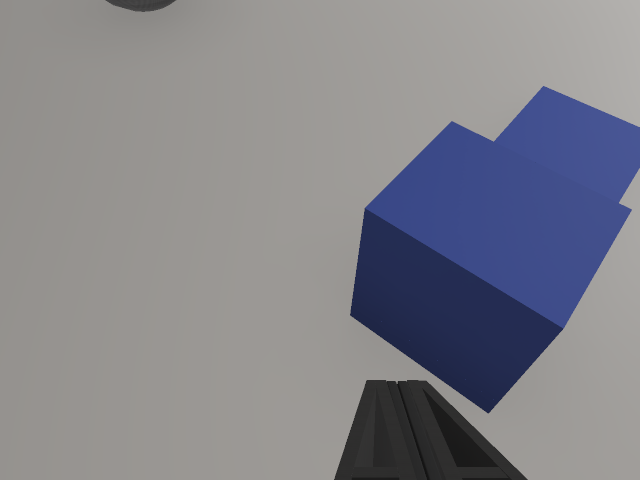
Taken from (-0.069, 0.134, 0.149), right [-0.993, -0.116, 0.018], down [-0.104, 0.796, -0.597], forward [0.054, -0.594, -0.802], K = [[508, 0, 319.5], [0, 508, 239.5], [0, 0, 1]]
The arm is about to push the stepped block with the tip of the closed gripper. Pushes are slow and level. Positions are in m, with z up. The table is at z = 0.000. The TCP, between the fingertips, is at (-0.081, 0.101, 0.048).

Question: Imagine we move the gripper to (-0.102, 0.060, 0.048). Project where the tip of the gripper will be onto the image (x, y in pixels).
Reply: (482, 260)

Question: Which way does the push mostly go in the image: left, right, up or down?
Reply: up

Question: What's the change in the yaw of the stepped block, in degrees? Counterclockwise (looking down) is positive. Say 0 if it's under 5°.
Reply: 0

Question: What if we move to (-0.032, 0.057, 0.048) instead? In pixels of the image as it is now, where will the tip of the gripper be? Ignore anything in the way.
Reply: (203, 221)

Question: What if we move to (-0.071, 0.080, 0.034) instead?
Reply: (346, 347)

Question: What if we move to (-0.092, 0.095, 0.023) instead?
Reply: (425, 432)

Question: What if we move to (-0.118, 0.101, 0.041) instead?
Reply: (572, 454)
